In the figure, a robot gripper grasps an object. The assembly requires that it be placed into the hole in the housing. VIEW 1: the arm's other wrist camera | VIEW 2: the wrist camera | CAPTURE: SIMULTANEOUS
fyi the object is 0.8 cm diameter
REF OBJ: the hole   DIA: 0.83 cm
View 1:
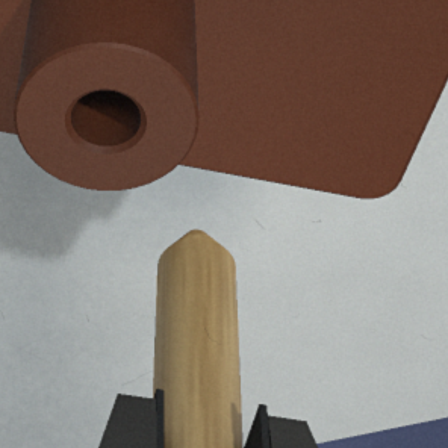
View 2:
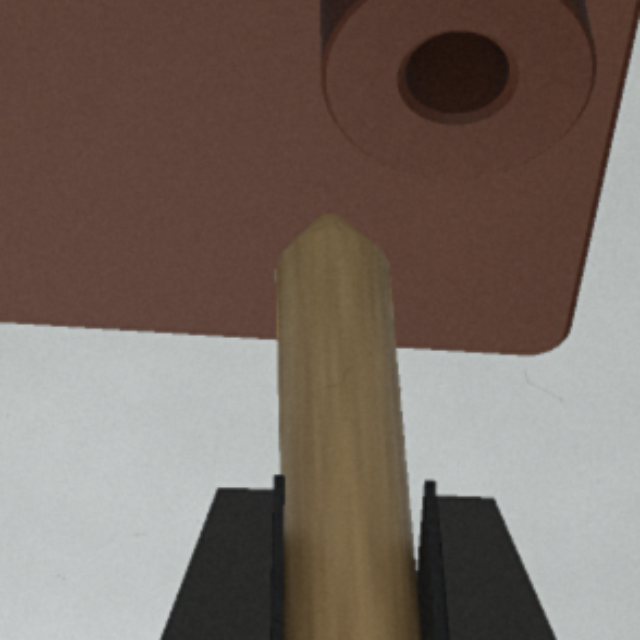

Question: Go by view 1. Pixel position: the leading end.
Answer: (196, 238)
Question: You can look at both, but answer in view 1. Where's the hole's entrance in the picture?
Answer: (105, 122)
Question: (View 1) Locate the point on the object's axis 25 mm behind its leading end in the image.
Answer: (196, 419)
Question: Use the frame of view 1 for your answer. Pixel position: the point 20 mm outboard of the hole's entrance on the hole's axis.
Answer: (98, 237)
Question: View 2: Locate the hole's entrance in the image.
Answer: (457, 78)
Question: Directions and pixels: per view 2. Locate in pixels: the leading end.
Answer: (329, 225)
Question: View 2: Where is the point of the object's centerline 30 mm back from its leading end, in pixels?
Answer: (348, 571)
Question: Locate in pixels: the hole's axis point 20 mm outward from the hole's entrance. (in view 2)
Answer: (476, 246)
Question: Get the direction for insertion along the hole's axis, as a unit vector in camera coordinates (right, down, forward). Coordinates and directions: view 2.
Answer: [0.09, -0.60, 0.79]
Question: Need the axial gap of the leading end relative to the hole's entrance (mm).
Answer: 18 mm
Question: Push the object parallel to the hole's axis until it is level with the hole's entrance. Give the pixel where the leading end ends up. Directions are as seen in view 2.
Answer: (327, 77)
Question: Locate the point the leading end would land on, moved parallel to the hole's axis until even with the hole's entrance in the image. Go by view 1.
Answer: (193, 134)
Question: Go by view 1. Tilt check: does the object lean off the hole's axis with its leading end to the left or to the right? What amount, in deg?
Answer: Right, 1.2°
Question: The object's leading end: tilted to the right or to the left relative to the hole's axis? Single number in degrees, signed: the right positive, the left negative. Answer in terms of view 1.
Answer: 1.2
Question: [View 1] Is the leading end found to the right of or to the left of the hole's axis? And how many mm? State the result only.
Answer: Right, 10 mm
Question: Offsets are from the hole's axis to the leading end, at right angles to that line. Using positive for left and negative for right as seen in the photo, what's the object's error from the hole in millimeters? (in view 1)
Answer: -10 mm
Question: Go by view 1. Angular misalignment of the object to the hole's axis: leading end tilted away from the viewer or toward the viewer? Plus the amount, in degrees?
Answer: Away, 2.1°
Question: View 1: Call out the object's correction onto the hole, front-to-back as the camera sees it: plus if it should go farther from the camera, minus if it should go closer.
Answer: -2 mm
